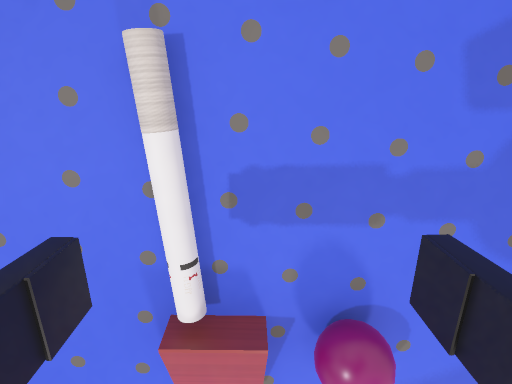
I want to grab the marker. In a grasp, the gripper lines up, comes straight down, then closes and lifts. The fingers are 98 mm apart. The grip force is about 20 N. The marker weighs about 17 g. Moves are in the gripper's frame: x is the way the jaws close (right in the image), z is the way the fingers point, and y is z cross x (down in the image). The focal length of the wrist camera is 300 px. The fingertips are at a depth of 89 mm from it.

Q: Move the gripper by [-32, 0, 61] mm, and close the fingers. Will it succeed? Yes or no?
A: Yes
